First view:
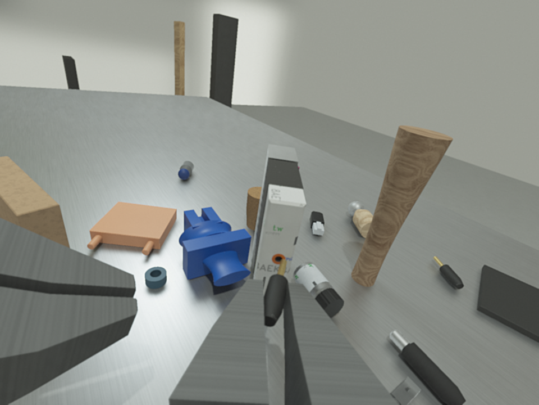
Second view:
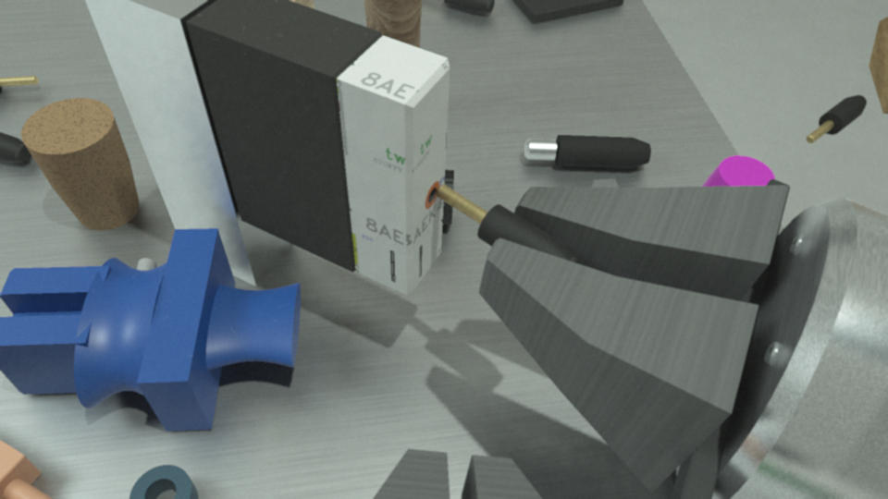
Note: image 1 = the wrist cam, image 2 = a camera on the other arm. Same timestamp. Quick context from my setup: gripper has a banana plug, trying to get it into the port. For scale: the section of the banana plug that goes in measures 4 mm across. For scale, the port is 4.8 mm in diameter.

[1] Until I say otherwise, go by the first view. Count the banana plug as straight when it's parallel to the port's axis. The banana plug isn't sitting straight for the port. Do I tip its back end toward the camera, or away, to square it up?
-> Away
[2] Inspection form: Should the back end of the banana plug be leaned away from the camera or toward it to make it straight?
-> The back end should be leaned 2° away from the camera.
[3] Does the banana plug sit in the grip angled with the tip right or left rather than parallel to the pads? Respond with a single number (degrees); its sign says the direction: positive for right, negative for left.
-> 14
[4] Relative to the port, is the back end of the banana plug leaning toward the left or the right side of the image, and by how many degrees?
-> Toward the left side, 12 degrees
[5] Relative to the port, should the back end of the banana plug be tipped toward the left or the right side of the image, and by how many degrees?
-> Toward the right side, 12 degrees
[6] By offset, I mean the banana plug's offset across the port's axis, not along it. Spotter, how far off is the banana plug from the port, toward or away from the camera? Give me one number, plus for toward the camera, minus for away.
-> -1.4 mm
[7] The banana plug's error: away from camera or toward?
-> Away from the camera.
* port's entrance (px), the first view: [278, 259]
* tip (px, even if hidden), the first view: [283, 261]
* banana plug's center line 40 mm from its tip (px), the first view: [270, 313]
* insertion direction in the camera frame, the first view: [0.01, -0.48, 0.88]
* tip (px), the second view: [439, 189]
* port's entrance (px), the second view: [432, 195]
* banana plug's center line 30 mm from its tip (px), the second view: [525, 244]
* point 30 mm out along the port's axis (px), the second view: [531, 235]
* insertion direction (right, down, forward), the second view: [-0.88, -0.38, 0.28]
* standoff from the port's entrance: 0.4 mm
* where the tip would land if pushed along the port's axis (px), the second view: [438, 189]
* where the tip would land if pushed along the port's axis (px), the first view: [283, 260]
